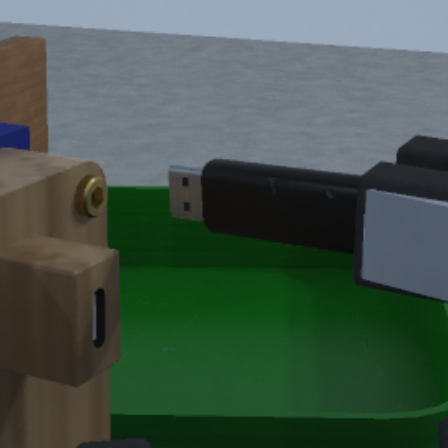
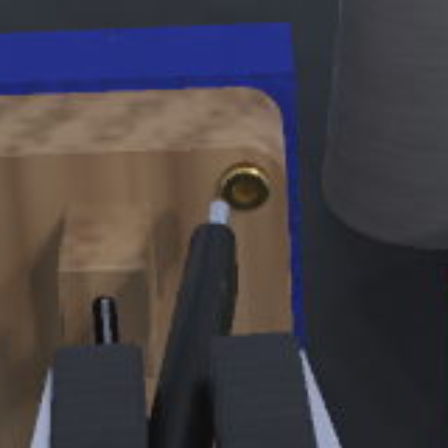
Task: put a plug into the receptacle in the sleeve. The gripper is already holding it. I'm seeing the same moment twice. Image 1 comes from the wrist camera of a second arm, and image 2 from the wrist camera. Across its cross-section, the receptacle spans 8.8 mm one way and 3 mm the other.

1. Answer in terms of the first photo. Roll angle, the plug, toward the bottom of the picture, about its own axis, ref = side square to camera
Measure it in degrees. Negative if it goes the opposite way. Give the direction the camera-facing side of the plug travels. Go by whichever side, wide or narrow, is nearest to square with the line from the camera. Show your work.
Across its tip, its midline runs from (171, 162) to (174, 216)
Square to the camera, that would run from (177, 162) to (169, 217)
So it's rolled about 18° toward the bottom of the picture
Answer: 18

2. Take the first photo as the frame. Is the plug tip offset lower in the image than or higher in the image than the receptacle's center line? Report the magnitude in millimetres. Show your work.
Tip at (173, 189), receptacle at (99, 318)
Gap along the axis ≈ 2.9 mm
Pushed straight in, it lands at (156, 187)
Its miss has a component of 139.6 px toward the top of the picture
Scale that way ≈ 7.05 px/mm
Offset = 139.6 / 7.05 = 19.8 mm
Answer: higher, 19.8 mm

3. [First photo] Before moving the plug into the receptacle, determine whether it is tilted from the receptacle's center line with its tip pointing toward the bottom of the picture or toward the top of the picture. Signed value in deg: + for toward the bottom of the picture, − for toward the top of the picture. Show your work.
Tip at (173, 189)
20 mm back along its center line: (287, 205)
If it were straight, that would be at (295, 209)
The difference has a component of 2.2 px toward the top of the picture
At about 7.22 px/mm, that's 2.2 / 7.22 = 0.3 mm
Its tail end leans asin(0.3 / 20) = 1° that way, so its tip points toward the bottom of the picture
Answer: 1

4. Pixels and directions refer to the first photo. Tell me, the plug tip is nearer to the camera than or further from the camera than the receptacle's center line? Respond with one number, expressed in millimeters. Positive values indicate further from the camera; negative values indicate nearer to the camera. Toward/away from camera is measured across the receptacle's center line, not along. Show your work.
The first photo: tip at (173, 189), receptacle at (99, 318)
The second photo: tip at (221, 230), receptacle at (105, 325)
Let g be the gap along the axis, d the offset away from the first photo's camera, and s the offset downward in the first photo
s ≈ -19.8 mm
In the first photo it looks 6.1 mm out along the axis: 0.85 g + 0.53 d + 0.03 s = 6.1
In the second photo it looks 12.5 mm across the axis (right is positive): 0.97 d - 0.23 s = 12.5
Solving: g = 2.8 mm, d = 8.2 mm
Answer: 8.2

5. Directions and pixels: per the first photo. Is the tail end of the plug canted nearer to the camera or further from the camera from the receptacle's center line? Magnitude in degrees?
nearer, 7°

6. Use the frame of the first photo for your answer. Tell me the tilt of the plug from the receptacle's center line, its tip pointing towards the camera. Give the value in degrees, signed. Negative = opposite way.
-7
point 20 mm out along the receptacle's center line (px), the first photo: (223, 345)
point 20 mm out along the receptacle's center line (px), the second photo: (94, 433)
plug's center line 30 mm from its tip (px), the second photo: (192, 379)
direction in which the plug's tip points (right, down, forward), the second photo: [0.15, -0.30, 0.94]
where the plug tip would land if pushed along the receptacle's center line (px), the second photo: (221, 217)
